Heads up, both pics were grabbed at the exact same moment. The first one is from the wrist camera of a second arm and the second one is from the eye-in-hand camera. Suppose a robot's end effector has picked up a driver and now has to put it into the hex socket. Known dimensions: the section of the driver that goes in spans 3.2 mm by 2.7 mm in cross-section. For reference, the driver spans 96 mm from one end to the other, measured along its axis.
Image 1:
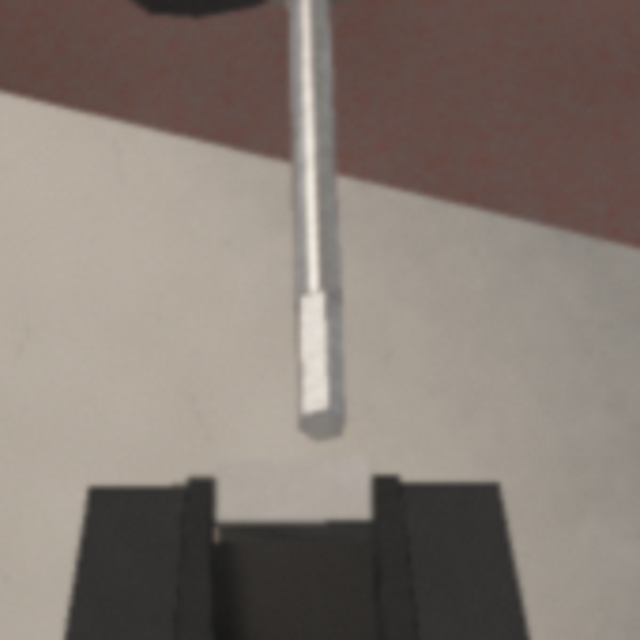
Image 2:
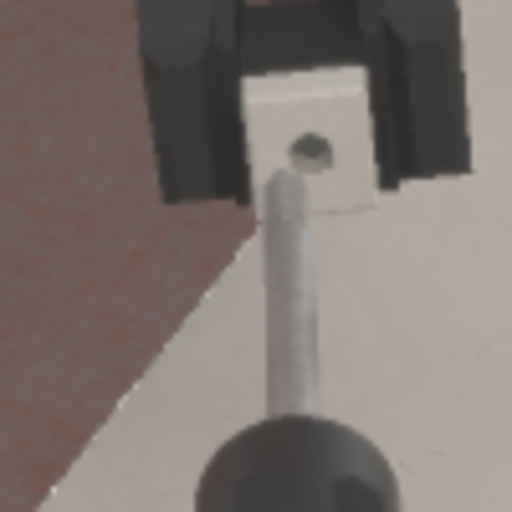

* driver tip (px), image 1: (322, 427)
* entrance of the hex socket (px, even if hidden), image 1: (293, 506)
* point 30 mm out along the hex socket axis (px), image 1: (288, 164)
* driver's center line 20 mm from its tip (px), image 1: (315, 202)
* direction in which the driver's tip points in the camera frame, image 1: [-0.01, 0.54, -0.84]
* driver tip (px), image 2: (286, 188)
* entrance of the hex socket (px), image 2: (311, 155)
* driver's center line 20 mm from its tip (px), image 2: (290, 302)
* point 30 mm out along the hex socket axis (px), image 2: (321, 325)
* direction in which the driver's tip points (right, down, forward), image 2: [0.01, -0.23, 0.97]
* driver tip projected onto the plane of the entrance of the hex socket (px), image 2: (285, 157)
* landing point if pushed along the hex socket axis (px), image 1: (324, 506)
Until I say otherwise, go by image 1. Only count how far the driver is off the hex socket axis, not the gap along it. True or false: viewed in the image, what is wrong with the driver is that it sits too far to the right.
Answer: True
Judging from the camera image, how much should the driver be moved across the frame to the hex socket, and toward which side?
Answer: 2 mm toward the left
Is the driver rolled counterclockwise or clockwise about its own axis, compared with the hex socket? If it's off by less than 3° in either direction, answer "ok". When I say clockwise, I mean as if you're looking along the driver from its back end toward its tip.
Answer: counterclockwise
